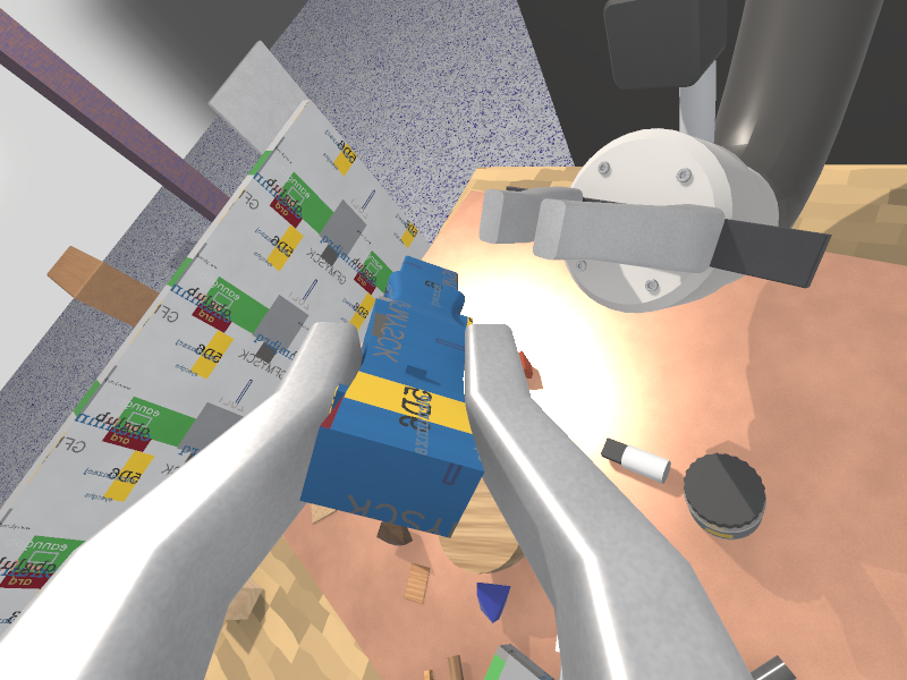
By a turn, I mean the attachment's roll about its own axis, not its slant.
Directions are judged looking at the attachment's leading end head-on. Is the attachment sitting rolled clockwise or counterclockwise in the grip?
Counterclockwise
